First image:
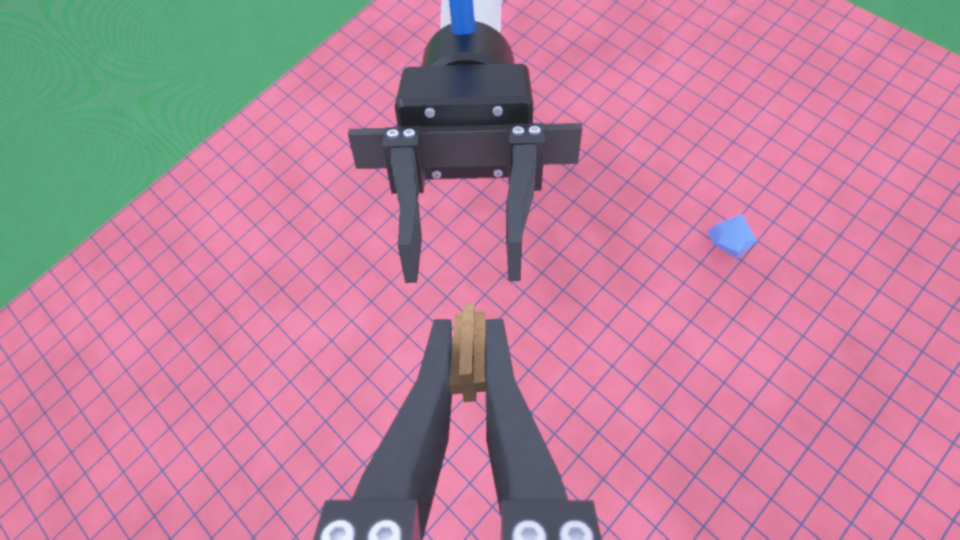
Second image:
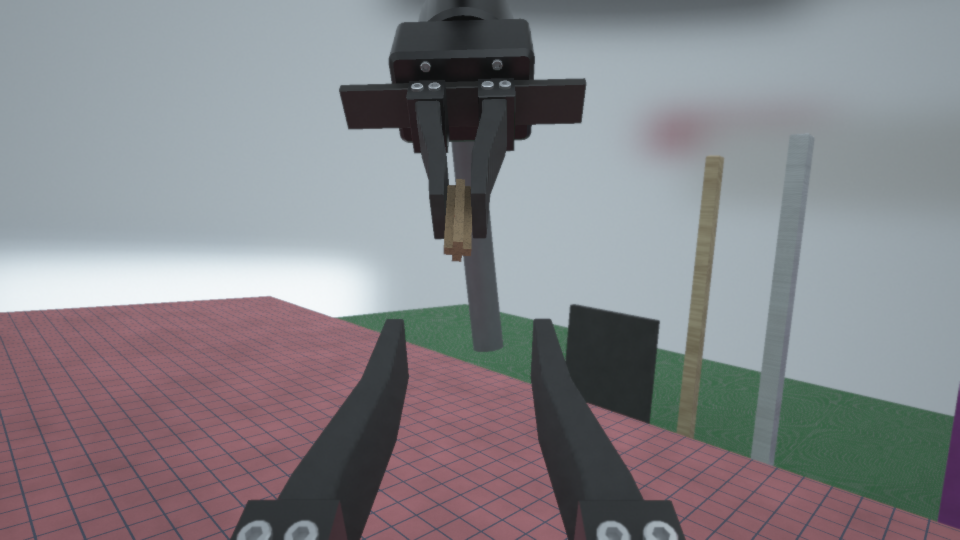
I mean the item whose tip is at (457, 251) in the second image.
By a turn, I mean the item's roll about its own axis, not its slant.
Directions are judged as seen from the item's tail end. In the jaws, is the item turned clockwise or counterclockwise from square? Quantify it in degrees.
Counterclockwise, 7°
